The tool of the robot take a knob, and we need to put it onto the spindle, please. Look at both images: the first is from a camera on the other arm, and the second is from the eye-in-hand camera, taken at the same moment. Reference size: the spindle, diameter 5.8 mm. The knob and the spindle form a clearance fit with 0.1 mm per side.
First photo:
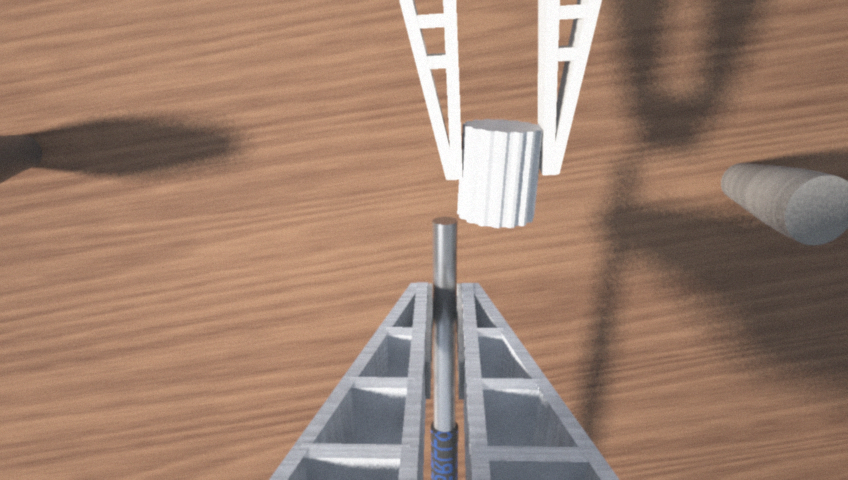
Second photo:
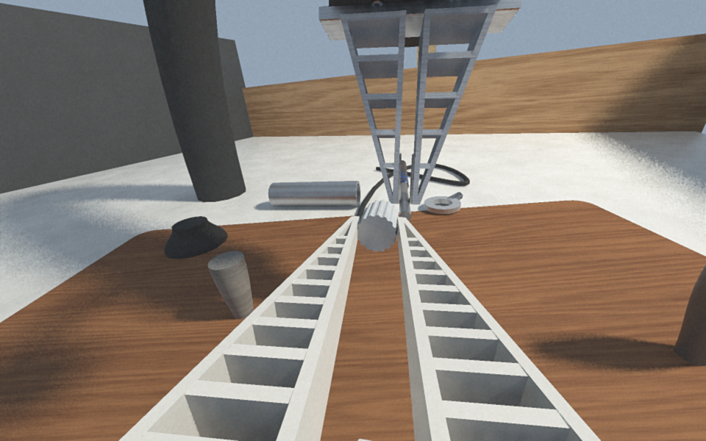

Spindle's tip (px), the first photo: (444, 220)
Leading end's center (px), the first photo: (495, 215)
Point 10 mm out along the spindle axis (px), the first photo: (444, 178)
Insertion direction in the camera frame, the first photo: [0.01, 0.93, 0.36]
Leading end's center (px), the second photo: (381, 216)
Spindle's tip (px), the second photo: (405, 216)
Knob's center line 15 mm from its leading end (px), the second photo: (377, 228)
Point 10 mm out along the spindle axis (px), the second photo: (405, 224)
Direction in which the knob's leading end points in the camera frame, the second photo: [0.18, -0.38, 0.91]
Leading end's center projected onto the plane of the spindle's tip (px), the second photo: (381, 215)
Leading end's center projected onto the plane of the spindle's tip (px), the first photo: (495, 221)
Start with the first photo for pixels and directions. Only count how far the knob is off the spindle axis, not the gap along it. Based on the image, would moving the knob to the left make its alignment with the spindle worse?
No
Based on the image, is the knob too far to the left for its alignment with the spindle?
No
